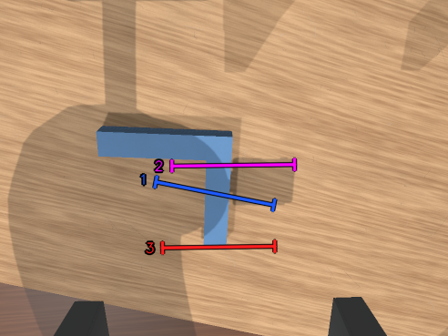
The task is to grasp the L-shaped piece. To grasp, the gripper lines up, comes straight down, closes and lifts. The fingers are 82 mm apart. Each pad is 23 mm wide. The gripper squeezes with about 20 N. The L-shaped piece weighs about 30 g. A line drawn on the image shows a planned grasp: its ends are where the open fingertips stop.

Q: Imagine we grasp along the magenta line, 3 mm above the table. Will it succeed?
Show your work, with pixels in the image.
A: Open fingertips: (171, 166) and (294, 164)
Way in: a finger hits the L-shaped piece at (169, 158).
Answer: No
